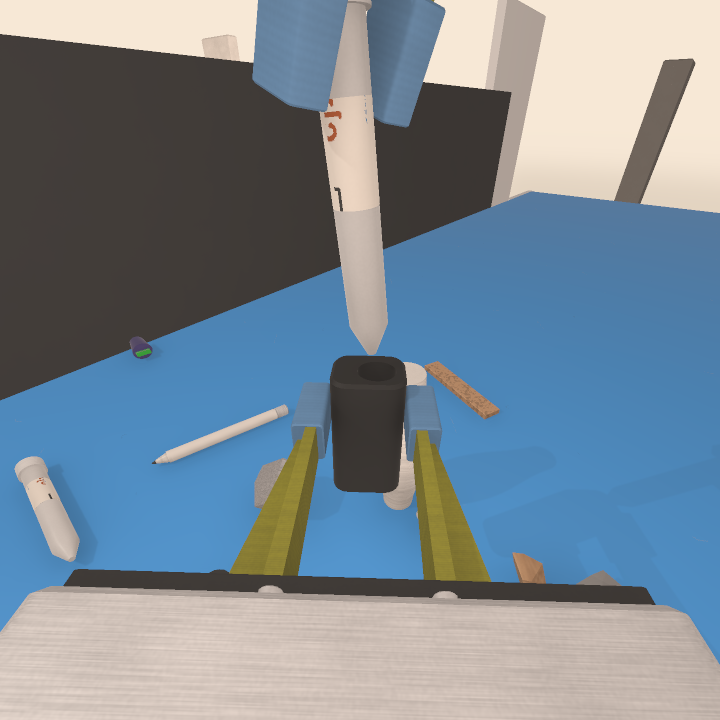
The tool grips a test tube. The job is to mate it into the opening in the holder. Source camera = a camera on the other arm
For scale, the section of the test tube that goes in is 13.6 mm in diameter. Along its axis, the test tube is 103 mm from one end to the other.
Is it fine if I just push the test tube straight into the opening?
No. Tilt the test tube's rear end 6° right and 6° away from the camera, pivoting on its tip. Shift the test tube 2.1 mm right and 1.9 mm toward the camera. Then guide it straight in.

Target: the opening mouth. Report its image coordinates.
[376, 371]

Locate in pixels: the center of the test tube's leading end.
[371, 352]

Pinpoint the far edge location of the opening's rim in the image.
[377, 361]

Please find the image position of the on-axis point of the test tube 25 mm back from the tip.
[365, 289]

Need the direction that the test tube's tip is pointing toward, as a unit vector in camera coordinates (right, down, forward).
[0.09, 0.81, 0.57]

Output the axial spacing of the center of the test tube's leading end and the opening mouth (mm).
6.8

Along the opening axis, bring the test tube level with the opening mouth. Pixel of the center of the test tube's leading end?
[371, 368]

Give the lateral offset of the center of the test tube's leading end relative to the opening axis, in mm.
2.8

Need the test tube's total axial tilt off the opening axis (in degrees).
9
